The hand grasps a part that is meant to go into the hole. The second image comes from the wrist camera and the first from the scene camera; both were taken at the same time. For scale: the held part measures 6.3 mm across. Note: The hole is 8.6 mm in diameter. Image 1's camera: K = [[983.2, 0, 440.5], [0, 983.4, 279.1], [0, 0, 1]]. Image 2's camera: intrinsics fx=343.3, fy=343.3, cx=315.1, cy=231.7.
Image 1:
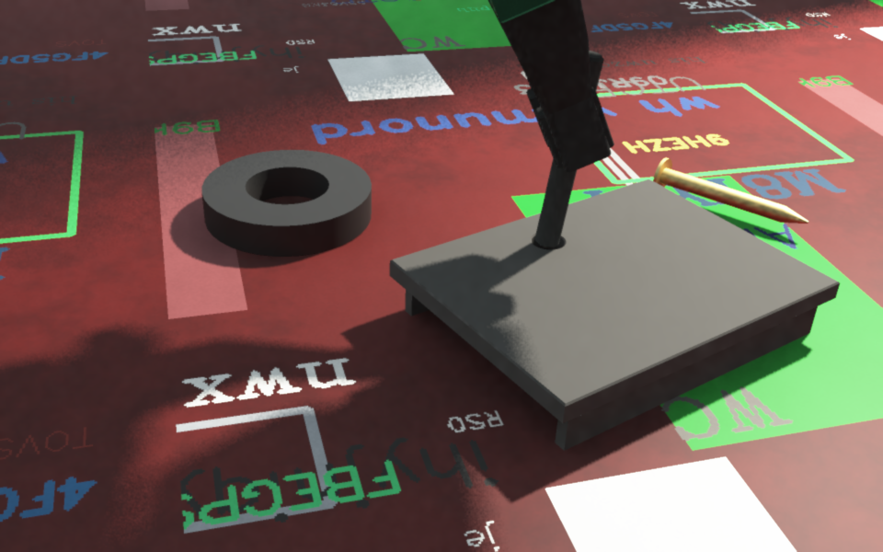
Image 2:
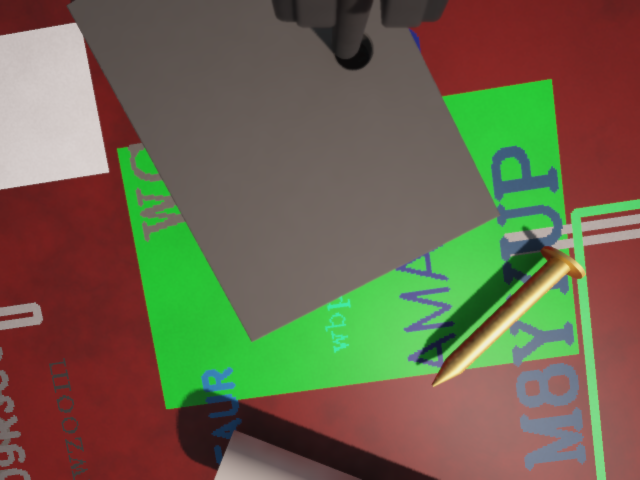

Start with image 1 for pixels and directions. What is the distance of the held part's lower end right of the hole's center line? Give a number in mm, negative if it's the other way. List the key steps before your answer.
Tip at (546, 242), hole at (548, 240)
Gap along the axis ≈ 0.4 mm
Pushed straight in, it lands at (546, 244)
Its miss has a component of 1.5 px left
Scale that way ≈ 3.9 px/mm
Offset = 1.5 / 3.9 = 0.4 mm
Final answer: -0.4

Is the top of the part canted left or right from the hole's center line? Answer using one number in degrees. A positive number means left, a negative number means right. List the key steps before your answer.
Tip at (546, 242)
50 mm back along its center line: (590, 55)
If it were straight, that would be at (566, 53)
The difference has a component of 24.1 px right
At about 4.38 px/mm, that's 24.1 / 4.38 = 5.5 mm
Its top leans asin(5.5 / 50) = 6° that way, so its tip points left
Final answer: -6

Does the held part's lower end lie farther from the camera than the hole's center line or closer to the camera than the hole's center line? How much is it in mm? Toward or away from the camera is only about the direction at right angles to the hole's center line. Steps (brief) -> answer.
Image 1: tip at (546, 242), hole at (548, 240)
Image 2: tip at (345, 44), hole at (353, 49)
Let g be the gap along the axis, d the offset away from image 1's camera, and s the offset to the right in image 1
s ≈ -0.4 mm
In image 1 it looks -0.6 mm out along the axis: 0.87 g + 0.49 d = -0.6
In image 2 it looks -1.9 mm across the axis (right is positive): 1.0 d - 0.08 s = -1.9
Solving: g = 0.4 mm, d = -1.9 mm
Final answer: closer, 1.9 mm

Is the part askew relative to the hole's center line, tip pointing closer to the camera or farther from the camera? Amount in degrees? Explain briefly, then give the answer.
If it were straight, the part would be seen about 60° from end-on
It's seen about 62° from end-on
Its top leans 62 - 60 = 2° farther from the camera, so its tip points closer to the camera
Final answer: closer, 2 degrees
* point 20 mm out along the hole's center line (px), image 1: (555, 170)
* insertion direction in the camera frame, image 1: [-0.04, 0.85, 0.53]
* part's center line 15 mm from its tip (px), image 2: (350, 15)
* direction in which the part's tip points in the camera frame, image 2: [0.02, -0.19, 0.98]
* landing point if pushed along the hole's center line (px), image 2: (345, 45)
